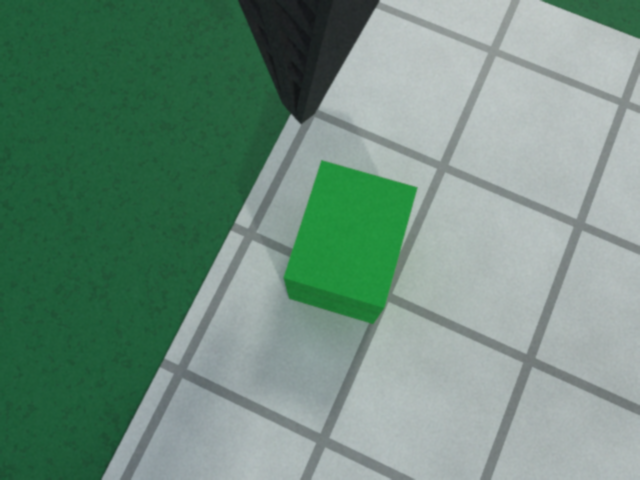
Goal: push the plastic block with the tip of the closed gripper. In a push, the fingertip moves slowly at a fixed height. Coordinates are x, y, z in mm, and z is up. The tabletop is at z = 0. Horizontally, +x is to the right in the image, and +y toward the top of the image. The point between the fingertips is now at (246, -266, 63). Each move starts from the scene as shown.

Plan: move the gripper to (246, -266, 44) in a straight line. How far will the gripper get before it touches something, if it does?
All the way

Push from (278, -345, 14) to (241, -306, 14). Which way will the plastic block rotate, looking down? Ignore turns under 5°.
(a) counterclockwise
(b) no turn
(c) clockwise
c

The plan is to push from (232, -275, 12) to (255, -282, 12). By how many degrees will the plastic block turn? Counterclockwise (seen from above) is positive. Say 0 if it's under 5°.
-26
